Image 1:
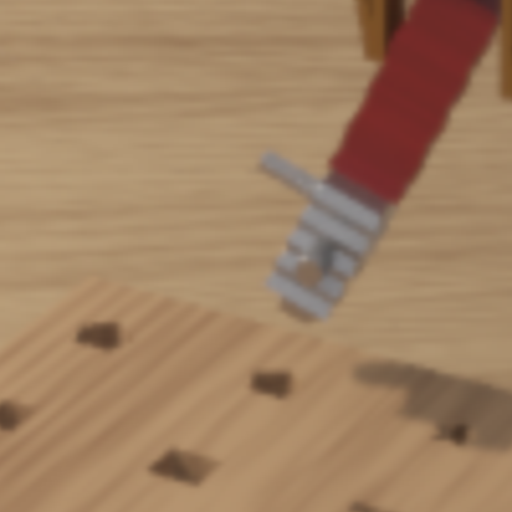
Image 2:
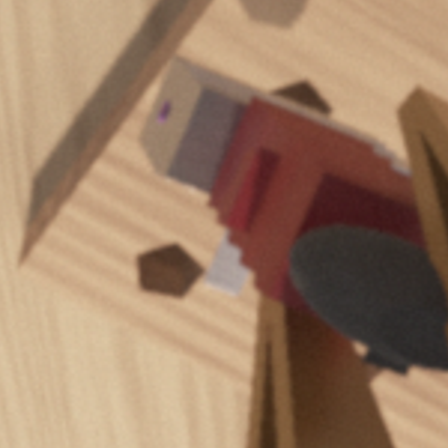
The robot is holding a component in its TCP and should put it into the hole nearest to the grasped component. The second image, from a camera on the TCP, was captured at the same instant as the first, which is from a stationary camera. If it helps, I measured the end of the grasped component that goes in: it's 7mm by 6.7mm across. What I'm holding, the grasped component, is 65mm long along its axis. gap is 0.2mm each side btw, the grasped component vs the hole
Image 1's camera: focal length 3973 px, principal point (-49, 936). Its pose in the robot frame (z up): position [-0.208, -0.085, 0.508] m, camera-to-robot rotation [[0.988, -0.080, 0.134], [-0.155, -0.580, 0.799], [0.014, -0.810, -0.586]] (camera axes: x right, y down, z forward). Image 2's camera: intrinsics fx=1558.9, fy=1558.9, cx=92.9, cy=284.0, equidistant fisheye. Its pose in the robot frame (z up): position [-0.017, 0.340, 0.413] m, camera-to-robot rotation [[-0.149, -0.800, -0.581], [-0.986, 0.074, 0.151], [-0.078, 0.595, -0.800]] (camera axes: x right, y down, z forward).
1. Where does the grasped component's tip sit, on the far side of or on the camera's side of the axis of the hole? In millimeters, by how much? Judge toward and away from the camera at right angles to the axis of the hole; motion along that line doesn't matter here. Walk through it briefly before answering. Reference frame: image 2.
Image 2: leading end at (248, 126), hole at (295, 111)
Image 1: leading end at (298, 307), hole at (276, 384)
Let g be the gap along the axis, d the offset away from image 2's camera, and s the offset to the right in image 2
s ≈ -4.7 mm
In image 2 it looks 1.2 mm out along the axis: 0.5 g + 0.86 d + 0.03 s = 1.2
In image 1 it looks 9.5 mm out along the axis: 0.88 g - 0.09 d - 0.46 s = 9.5
Solving: g = 8.0 mm, d = -3.1 mm
So: 3.1 mm to the camera's side

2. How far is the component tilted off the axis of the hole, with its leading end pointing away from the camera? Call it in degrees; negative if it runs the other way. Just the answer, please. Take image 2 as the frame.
20

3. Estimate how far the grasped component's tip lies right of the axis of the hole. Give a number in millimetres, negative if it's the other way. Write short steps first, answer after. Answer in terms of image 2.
Leading end at (248, 126), hole at (295, 111)
Gap along the axis ≈ 8.0 mm
Pushed straight in, it lands at (248, 86)
Its miss has a component of 46.7 px left
Scale that way ≈ 9.86 px/mm
Offset = 46.7 / 9.86 = 4.7 mm
So: -4.7

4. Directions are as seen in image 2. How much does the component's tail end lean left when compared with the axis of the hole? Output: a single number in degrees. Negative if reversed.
-10

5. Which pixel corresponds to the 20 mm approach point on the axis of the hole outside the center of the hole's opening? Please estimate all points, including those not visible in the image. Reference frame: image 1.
(286, 236)

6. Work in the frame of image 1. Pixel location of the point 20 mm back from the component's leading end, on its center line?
(368, 179)

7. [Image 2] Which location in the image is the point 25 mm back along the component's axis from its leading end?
(297, 183)

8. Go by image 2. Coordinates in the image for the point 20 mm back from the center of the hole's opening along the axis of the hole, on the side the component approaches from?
(302, 222)

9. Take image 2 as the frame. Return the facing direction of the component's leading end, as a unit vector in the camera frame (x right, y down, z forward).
[-0.06, -0.28, 0.96]

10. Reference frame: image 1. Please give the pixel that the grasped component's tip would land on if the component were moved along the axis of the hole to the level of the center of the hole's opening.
(294, 365)
